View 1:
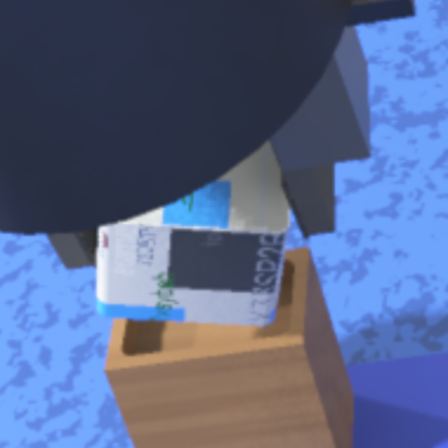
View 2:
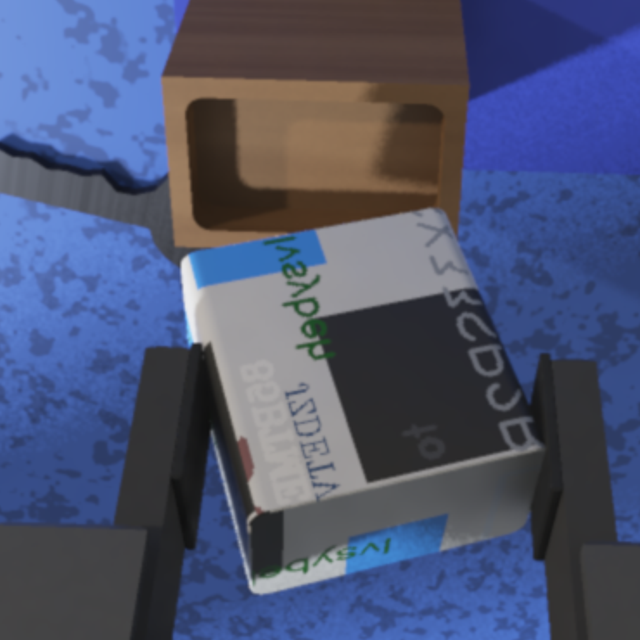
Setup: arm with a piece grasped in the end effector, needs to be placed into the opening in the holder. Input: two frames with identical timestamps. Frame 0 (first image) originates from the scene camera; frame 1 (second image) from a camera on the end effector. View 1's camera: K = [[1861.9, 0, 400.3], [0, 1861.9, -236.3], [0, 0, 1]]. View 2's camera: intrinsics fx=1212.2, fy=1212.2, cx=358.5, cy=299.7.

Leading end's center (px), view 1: x=189, y=274
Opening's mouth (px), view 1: x=209, y=306
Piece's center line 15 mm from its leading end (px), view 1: x=193, y=233
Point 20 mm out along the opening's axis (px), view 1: x=183, y=230
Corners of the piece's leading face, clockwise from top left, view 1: x=107, y=222, x=278, y=233, x=274, y=327, x=96, y=317
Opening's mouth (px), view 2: x=315, y=169
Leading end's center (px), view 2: x=314, y=279
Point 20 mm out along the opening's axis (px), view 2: x=305, y=254
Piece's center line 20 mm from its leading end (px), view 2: x=360, y=413
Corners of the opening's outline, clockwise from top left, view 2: x=183, y=97, x=446, y=104, x=437, y=237, x=193, y=230
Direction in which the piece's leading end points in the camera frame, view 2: [-0.28, -0.77, 0.57]
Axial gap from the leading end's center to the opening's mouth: 15.4 mm
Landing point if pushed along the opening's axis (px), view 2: x=321, y=213
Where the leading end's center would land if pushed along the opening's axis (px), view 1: x=209, y=332
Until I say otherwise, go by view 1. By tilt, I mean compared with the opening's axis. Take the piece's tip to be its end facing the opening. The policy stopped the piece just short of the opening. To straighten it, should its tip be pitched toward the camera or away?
Its tip should be pitched toward the camera.
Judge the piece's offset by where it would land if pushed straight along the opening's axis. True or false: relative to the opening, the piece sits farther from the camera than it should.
False
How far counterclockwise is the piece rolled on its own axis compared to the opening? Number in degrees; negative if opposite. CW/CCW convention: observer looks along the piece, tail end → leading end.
0
